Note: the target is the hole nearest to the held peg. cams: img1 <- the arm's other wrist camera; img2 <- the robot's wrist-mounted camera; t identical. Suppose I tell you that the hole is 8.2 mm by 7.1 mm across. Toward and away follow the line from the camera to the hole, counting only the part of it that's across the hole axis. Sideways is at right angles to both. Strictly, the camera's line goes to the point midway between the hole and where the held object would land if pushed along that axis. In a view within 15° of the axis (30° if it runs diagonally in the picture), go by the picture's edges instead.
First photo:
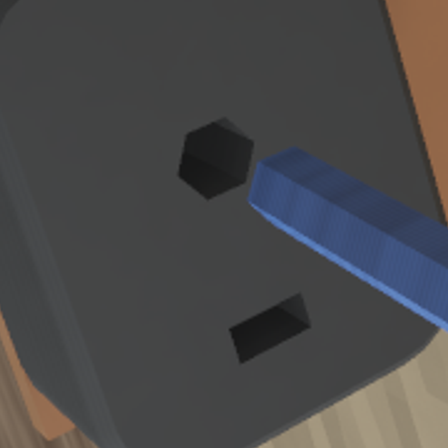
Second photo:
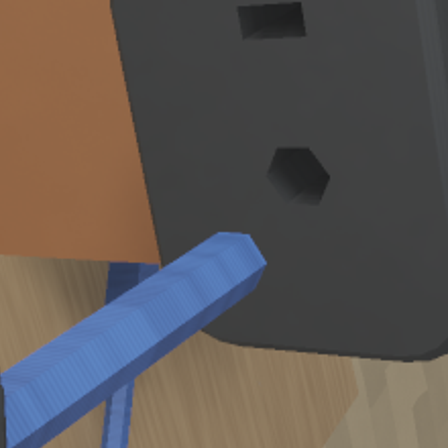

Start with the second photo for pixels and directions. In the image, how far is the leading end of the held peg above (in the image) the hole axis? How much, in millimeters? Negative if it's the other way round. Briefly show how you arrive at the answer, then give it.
Tip at [236, 260], hole at [297, 176]
Gap along the axis ≈ 19.0 mm
Pushed straight in, it lands at [311, 195]
Its miss has a component of 22.8 px down in the image
Scale that way ≈ 8.72 px/mm
Offset = 22.8 / 8.72 = 2.6 mm
=> -2.6
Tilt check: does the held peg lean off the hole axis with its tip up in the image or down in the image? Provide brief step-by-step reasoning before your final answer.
Tip at [236, 260]
30 mm back along its center line: [77, 371]
If it were straight, that would be at [86, 392]
The difference has a component of 22.0 px up in the image
At about 11.26 px/mm, that's 22.0 / 11.26 = 2.0 mm
Its rear end leans asin(2.0 / 30) = 4° that way, so its tip points down in the image
=> Down
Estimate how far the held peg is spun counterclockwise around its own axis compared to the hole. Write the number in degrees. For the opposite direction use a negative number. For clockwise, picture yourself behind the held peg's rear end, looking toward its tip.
-2
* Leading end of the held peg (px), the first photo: [283, 185]
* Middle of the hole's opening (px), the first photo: [216, 158]
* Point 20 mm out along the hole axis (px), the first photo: [309, 204]
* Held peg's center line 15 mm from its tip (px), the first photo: [370, 235]
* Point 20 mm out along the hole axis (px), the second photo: [218, 243]
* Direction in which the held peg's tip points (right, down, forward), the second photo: [0.61, -0.25, 0.75]
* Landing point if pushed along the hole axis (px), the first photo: [197, 142]
